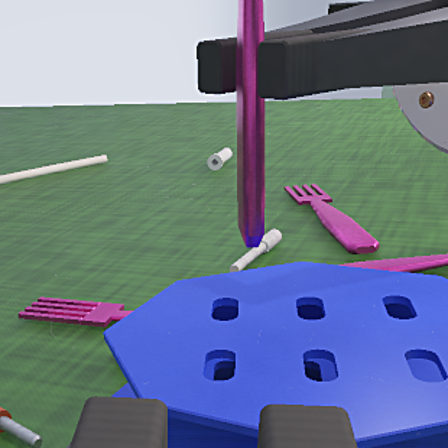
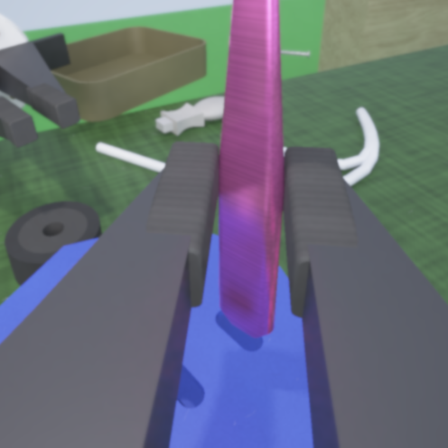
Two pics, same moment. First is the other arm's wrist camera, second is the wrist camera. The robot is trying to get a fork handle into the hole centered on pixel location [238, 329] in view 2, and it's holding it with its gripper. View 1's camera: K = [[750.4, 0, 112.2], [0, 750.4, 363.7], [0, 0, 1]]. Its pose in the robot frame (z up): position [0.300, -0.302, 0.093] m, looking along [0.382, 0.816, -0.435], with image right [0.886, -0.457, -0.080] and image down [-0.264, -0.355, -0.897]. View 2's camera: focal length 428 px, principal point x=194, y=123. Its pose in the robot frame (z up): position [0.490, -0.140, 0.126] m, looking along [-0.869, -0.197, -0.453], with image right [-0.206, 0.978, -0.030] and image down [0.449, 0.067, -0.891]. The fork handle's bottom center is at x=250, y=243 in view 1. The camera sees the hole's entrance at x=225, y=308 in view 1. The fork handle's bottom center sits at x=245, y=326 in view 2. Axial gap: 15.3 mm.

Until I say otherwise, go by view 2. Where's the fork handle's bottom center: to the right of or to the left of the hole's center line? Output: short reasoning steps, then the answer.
Bottom at x=245, y=326, hole at x=238, y=329
Gap along the axis ≈ 15.3 mm
Pushed straight in, it lands at x=244, y=365
Its miss has a component of 7.0 px to the right
Scale that way ≈ 3.67 px/mm
Offset = 7.0 / 3.67 = 1.9 mm
Final answer: right
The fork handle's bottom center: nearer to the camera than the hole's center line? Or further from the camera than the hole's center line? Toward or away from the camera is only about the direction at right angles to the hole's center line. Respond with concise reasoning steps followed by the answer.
View 2: bottom at x=245, y=326, hole at x=238, y=329
View 1: bottom at x=250, y=243, hole at x=225, y=308
Let g be the gap along the axis, d the offset away from view 2's camera, and s the offset to the right in view 2
s ≈ 1.9 mm
In view 2 it looks 0.9 mm out along the axis: 0.61 g + 0.79 d - 0.01 s = 0.9
In view 1 it looks 17.3 mm out along the axis: 0.93 g - 0.24 d + 0.29 s = 17.3
Solving: g = 15.3 mm, d = -10.6 mm
Final answer: nearer
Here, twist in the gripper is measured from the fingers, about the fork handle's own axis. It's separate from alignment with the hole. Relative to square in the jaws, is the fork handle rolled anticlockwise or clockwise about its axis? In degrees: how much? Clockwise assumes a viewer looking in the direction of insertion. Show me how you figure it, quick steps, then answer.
Across its bottom, its midline runs from x=231, y=316 to x=261, y=335
Square in the fingers, that would run from x=228, y=324 to x=263, y=327
So it's rolled about 31° clockwise
Final answer: clockwise, 31 degrees
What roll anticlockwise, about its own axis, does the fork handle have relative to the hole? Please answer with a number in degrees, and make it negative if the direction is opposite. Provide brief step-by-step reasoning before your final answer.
Across its bottom, its midline runs from x=231, y=316 to x=261, y=335
Matched to the hole, that would run from x=233, y=315 to x=259, y=337
So it's rolled about 10° anticlockwise
Final answer: 10
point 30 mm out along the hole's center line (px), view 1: x=223, y=197
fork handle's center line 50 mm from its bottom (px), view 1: x=250, y=39
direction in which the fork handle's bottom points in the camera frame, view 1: [0.08, 0.89, 0.44]
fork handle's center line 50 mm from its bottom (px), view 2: x=251, y=152
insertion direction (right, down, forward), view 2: [0.03, 0.89, 0.45]
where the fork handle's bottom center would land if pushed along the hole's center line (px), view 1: x=250, y=297
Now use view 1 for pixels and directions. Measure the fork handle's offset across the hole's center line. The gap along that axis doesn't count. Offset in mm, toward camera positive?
-8.3 mm
